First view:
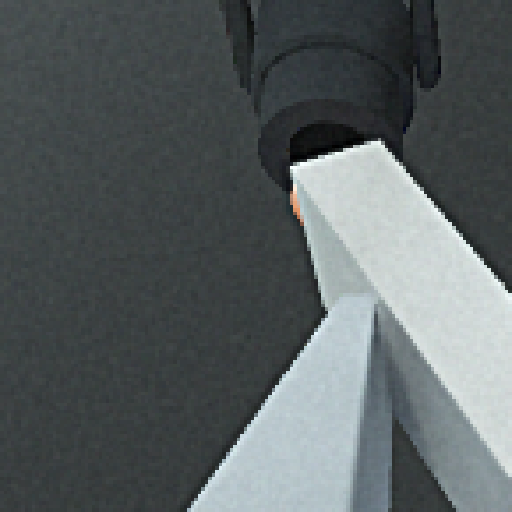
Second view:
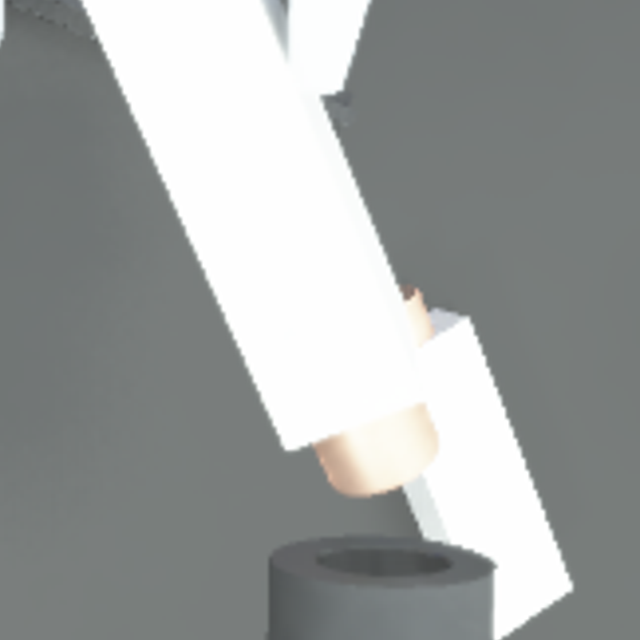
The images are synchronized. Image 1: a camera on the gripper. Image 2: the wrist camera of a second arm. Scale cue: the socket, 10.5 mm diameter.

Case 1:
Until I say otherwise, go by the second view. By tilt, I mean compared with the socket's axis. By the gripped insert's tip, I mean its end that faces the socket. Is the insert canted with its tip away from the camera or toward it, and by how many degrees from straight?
Tip away from the camera, 17°

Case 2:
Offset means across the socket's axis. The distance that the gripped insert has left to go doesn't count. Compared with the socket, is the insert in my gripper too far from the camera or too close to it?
It's too close to the camera.

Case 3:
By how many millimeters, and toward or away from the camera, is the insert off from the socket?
1.4 mm toward the camera.

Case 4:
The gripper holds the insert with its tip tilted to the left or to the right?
The tip is tilted to the right.
